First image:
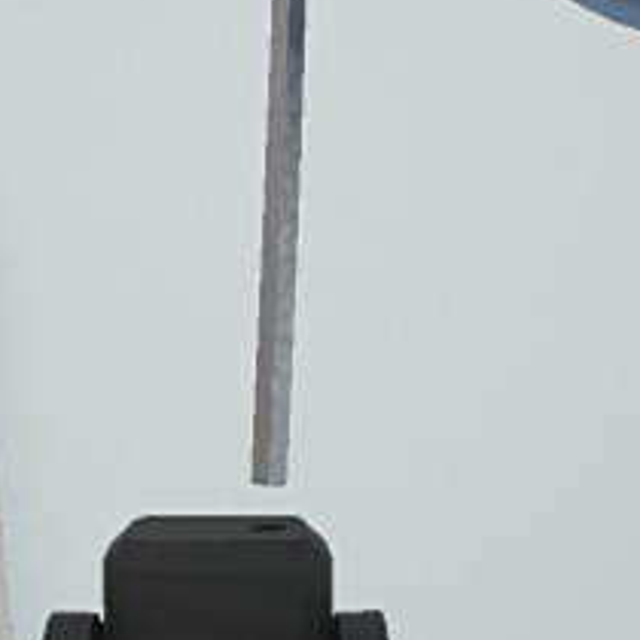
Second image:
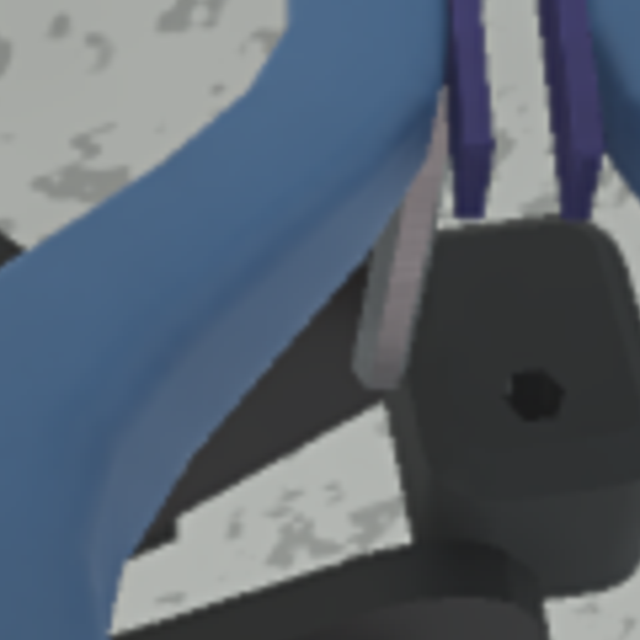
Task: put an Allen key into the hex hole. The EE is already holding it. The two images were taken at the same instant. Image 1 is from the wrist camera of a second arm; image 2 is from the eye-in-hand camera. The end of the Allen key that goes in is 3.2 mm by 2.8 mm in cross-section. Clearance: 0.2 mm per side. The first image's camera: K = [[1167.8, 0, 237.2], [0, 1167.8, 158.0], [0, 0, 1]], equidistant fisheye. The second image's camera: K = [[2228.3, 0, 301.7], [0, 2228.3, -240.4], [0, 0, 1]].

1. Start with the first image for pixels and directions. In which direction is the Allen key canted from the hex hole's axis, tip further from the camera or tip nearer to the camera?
Nearer

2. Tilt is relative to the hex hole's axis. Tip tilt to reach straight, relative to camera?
4° away from the camera.

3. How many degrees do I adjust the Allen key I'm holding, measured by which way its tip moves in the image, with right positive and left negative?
3°

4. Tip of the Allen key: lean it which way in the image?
Right

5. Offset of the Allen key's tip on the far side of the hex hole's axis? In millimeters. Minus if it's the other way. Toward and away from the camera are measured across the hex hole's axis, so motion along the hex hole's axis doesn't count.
-9.5

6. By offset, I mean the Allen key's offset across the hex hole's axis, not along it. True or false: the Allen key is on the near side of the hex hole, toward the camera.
True
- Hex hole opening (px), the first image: [267, 527]
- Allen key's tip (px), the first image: [268, 484]
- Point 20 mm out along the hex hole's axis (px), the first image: [265, 293]
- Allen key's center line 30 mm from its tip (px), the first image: [285, 98]
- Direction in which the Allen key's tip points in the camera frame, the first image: [-0.05, 0.98, -0.18]
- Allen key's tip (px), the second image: [378, 368]
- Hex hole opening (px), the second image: [534, 395]
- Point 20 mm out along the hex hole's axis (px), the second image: [561, 201]
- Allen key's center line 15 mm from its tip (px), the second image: [406, 230]
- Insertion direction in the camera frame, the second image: [0.00, 0.72, 0.70]
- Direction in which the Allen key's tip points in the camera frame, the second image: [-0.07, 0.68, 0.73]
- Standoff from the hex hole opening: 5.4 mm
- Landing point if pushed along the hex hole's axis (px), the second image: [376, 416]
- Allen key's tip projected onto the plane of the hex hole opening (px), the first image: [269, 552]
